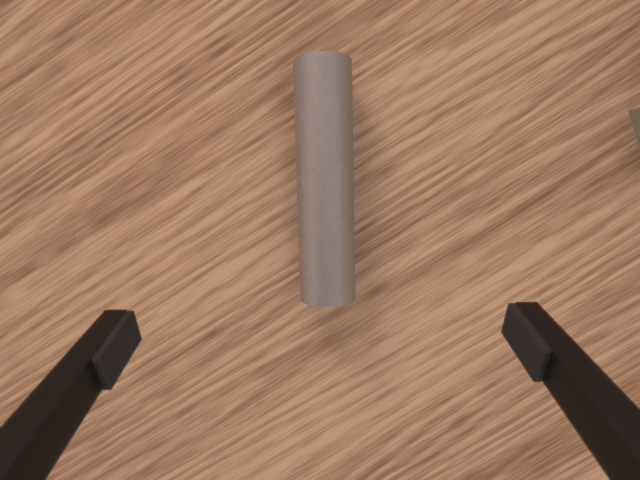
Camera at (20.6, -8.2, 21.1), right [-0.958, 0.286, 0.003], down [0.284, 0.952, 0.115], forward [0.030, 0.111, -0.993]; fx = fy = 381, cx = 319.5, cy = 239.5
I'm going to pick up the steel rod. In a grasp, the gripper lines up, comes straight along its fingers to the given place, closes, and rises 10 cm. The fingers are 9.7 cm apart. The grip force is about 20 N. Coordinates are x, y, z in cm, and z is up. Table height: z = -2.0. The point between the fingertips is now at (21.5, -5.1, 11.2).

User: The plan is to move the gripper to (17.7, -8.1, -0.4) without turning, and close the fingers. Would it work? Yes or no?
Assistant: Yes

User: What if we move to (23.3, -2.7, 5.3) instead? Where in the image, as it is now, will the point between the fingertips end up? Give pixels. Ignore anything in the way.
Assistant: (295, 338)

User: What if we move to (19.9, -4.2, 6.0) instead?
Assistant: (364, 287)

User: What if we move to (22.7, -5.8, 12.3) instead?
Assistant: (263, 319)

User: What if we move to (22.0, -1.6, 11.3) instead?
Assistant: (339, 444)

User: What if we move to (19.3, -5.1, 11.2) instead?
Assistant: (400, 297)

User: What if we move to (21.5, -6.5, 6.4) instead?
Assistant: (309, 245)

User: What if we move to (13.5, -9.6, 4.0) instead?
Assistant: (467, 119)

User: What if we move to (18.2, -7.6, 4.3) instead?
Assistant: (374, 193)
